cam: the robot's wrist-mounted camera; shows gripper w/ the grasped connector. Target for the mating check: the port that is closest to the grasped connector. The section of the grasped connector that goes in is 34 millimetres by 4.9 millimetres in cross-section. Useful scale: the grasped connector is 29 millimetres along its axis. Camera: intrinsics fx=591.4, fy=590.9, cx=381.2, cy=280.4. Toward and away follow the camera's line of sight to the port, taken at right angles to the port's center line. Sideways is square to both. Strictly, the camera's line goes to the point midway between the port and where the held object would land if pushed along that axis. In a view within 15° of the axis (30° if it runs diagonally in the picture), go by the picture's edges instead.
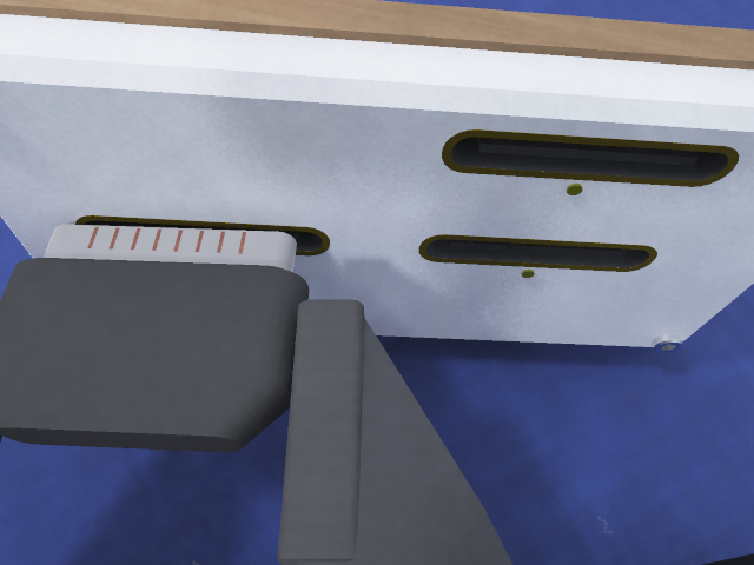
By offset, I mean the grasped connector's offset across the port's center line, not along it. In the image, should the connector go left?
No
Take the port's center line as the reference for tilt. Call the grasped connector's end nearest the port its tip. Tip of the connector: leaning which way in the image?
Right
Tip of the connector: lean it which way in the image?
Left
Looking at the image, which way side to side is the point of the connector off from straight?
Right
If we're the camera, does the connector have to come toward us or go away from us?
away from us
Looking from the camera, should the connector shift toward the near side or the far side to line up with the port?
Far side
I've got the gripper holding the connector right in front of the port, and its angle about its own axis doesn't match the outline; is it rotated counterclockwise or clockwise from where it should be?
It's rotated 4.6° counterclockwise from where it should be.
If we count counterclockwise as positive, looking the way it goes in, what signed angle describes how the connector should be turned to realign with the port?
-4.6°
